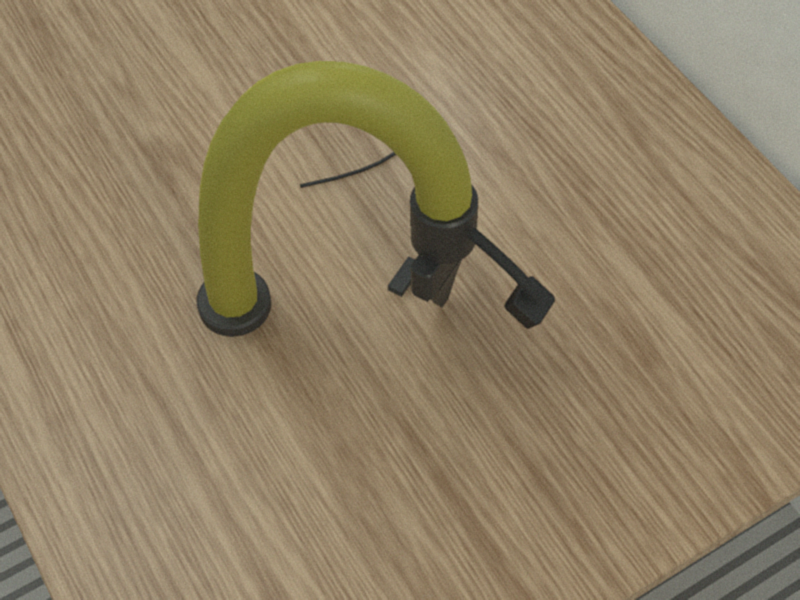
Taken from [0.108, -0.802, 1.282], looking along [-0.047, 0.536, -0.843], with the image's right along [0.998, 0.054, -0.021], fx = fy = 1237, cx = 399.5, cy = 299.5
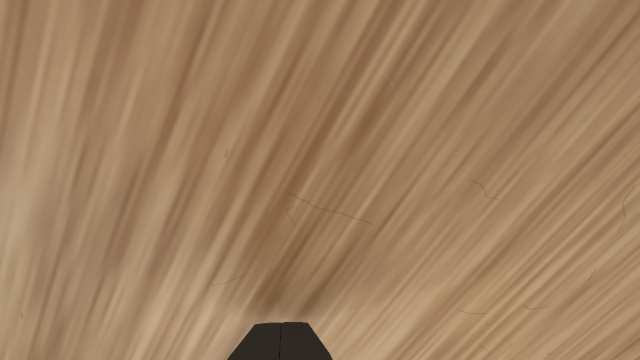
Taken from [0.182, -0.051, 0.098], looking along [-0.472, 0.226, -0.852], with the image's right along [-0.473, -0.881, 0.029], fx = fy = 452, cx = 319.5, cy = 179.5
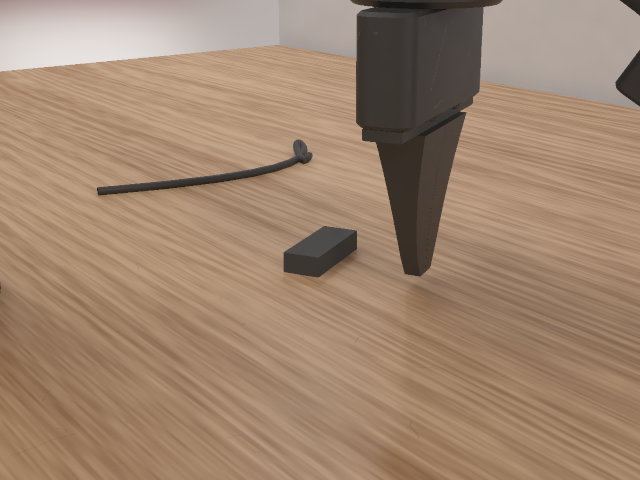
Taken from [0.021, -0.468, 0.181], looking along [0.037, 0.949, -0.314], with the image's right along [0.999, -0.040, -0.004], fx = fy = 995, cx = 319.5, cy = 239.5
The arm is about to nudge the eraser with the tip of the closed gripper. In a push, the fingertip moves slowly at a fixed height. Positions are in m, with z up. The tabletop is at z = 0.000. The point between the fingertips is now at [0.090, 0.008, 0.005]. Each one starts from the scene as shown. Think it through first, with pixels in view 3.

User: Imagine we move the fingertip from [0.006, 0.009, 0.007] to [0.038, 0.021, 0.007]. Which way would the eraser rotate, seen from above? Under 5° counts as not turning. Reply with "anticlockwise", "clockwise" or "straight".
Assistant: Center of mass: [321, 250]
Path: [253, 272] to [315, 262]
Looking along the push, its line passes 0.020 m right of the center of mass.
Pushing on the right turns it counterclockwise.
Answer: anticlockwise

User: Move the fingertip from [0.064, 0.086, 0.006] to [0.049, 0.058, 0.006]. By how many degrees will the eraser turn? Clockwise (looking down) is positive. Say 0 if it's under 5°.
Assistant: Center of mass: [321, 250]
Path: [355, 225] to [334, 241]
The line of the push goes through the center of mass.
That leaves almost no lever to turn it.
Answer: 0

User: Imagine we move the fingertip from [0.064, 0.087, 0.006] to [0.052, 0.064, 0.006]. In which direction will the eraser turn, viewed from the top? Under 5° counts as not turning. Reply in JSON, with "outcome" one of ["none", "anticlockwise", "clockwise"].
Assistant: Center of mass: [321, 250]
Path: [356, 224] to [338, 237]
The line of the push goes through the center of mass.
That leaves almost no lever to turn it.
Answer: {"outcome": "none"}

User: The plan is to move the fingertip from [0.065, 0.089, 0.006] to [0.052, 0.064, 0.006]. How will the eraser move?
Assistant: Center of mass: [321, 250]
Path: [358, 224] to [338, 238]
The line of the push goes through the center of mass.
That leaves almost no lever to turn it.
Answer: It slides along with almost no turn.

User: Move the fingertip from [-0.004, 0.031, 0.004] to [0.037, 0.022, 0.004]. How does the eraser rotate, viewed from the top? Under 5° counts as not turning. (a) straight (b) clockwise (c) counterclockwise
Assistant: Center of mass: [321, 250]
Path: [236, 262] to [313, 266]
Looking along the push, its line passes 0.022 m right of the center of mass.
Pushing on the right turns it counterclockwise.
Answer: c

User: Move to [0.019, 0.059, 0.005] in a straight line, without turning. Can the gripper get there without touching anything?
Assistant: Path of the gripper's tip: [417, 272] to [280, 243]
Height above the table: 0.005 m to 0.005 m
After 0.045 m, a finger hits the eraser at [335, 245].
Answer: No.
